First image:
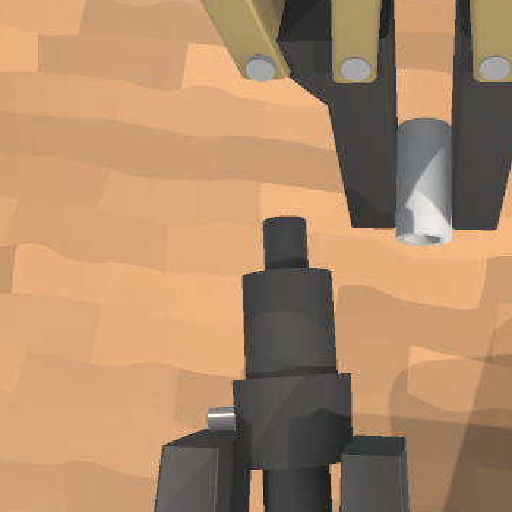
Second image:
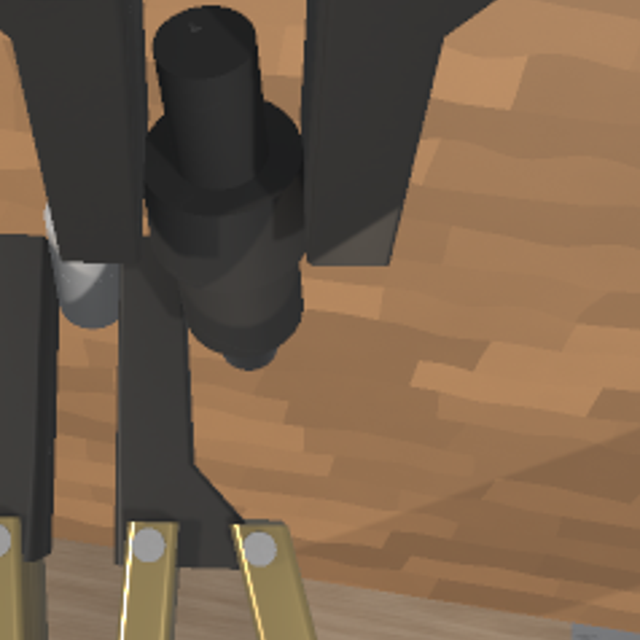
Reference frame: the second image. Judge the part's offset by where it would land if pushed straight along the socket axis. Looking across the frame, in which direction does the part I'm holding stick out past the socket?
To the right.

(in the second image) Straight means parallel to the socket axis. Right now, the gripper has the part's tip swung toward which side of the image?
Right

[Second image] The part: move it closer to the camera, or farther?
Farther

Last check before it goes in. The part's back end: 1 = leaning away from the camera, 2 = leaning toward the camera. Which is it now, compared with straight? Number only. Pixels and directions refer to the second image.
1

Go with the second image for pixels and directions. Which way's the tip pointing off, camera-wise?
Toward the camera.
